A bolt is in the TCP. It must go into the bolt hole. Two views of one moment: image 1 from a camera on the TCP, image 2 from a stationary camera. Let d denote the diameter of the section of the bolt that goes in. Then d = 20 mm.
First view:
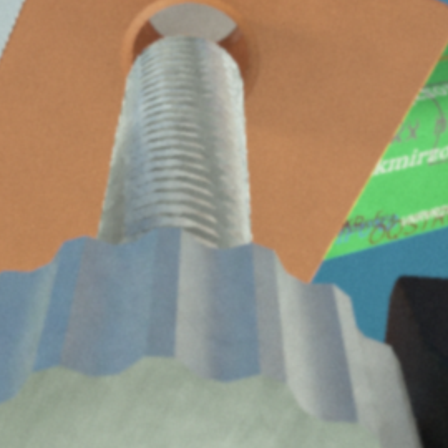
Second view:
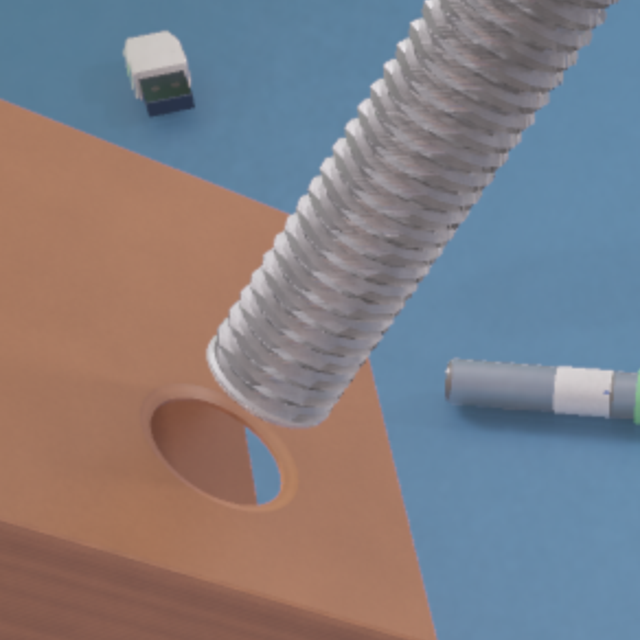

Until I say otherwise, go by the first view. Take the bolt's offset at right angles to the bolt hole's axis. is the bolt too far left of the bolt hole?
yes

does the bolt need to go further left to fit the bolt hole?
no
